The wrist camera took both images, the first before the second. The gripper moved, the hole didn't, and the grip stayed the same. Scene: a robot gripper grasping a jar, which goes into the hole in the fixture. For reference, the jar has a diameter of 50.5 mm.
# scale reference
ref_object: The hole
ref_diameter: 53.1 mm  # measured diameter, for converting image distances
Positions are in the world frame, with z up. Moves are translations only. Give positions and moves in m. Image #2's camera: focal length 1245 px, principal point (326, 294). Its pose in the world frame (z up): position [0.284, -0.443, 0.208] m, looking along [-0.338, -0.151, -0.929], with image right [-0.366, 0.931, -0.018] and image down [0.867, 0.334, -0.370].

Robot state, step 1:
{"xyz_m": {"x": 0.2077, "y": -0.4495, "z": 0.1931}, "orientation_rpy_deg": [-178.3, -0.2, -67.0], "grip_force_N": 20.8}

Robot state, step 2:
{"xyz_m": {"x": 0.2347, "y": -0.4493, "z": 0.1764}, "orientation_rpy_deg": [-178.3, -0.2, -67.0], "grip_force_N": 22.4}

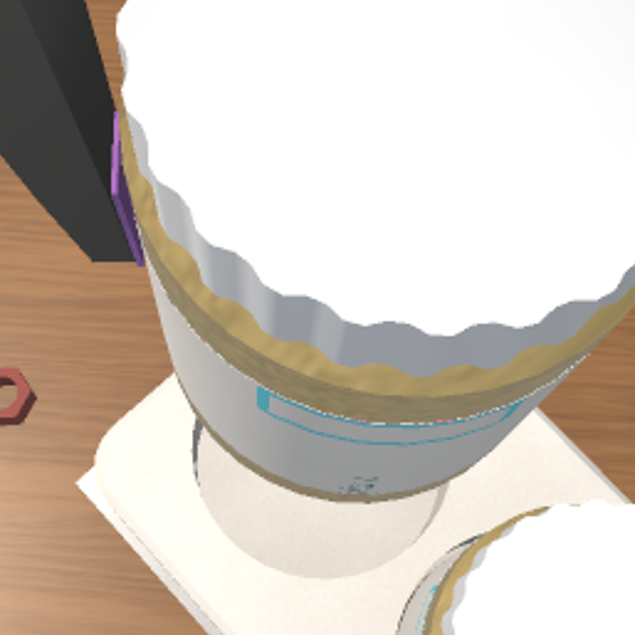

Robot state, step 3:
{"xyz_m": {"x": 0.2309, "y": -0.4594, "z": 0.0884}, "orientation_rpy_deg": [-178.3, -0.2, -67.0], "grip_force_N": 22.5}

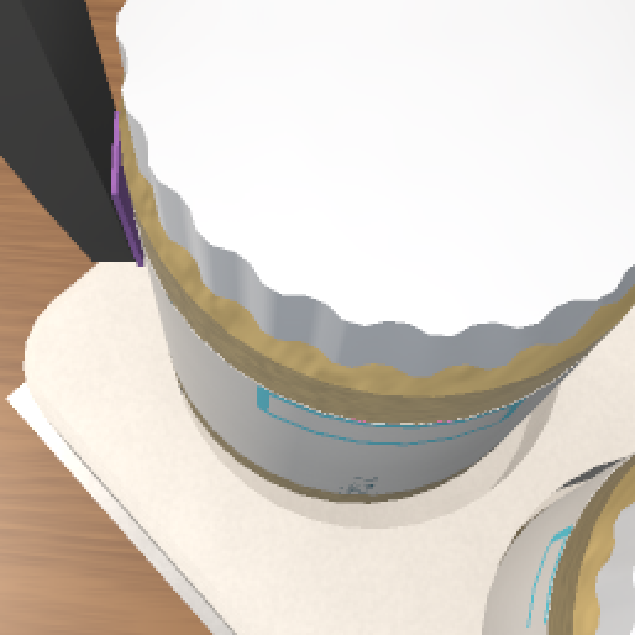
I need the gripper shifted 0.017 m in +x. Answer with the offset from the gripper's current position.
{"x": 0.0170, "y": 0.0000, "z": 0.0000}
